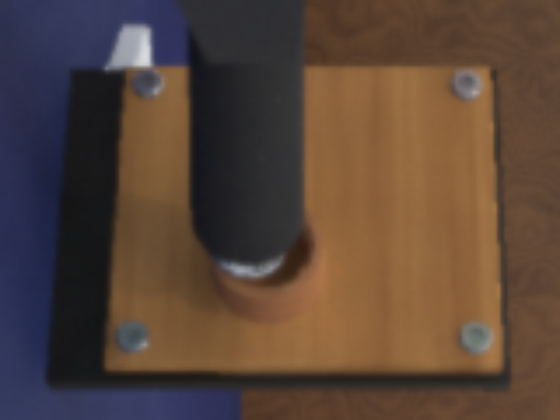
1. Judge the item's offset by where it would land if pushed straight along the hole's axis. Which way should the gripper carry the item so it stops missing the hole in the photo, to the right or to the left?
It should carry it to the right.
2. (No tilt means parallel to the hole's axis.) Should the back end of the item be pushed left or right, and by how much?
Left, 3°
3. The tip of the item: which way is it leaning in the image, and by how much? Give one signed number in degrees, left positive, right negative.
3°
